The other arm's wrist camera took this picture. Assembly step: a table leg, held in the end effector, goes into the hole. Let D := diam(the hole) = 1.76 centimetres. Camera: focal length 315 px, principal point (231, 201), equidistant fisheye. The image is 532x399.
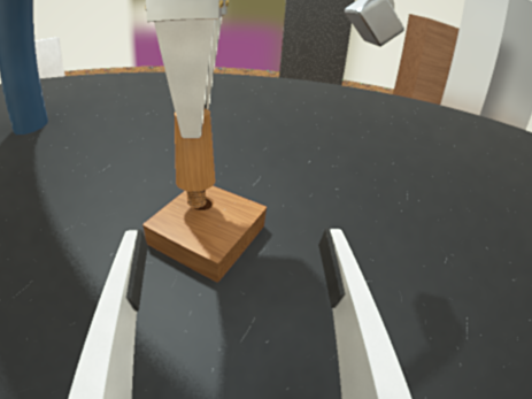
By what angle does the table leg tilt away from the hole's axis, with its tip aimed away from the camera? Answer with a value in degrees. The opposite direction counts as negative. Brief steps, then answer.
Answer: Tip at (196, 202)
50 mm back along its center line: (193, 146)
If it were straight, that would be at (195, 148)
The difference has a component of 2.1 px away from the camera
At about 0.63 px/mm, that's 2.1 / 0.63 = 3.3 mm
Its top leans asin(3.3 / 50) = 4° that way, so its tip points towards the camera
=> -4

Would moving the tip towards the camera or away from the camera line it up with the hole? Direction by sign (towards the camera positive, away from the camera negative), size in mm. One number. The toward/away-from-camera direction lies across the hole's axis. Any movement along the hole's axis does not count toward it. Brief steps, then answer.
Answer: Tip at (196, 202), hole at (202, 202)
Gap along the axis ≈ 5.3 mm
Pushed straight in, it lands at (197, 207)
Its miss has a component of 4.4 px towards the camera
Scale that way ≈ 0.74 px/mm
Offset = 4.4 / 0.74 = 5.9 mm
=> -5.9

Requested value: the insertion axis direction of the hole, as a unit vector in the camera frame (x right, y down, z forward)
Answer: [-0.04, 0.79, 0.61]

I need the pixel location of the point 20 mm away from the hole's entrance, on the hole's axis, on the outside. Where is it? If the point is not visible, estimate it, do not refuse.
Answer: (201, 183)
